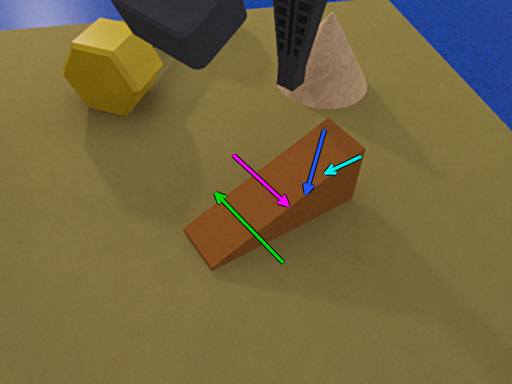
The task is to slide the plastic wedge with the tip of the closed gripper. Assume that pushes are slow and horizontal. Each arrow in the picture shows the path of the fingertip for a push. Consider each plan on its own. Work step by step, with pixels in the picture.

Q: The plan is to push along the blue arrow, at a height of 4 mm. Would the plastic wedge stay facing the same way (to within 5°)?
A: Center of mass: [292, 188]
Path: [324, 130] to [306, 192]
Looking along the push, its line passes 8 mm left of the center of mass.
Pushing on the left turns it clockwise.
Answer: No.

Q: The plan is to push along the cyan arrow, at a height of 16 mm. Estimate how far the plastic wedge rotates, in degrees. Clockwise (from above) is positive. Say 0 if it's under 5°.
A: Center of mass: [292, 188]
Path: [360, 156] to [326, 172]
The line of the push goes through the center of mass.
That leaves almost no lever to turn it.
Answer: 0
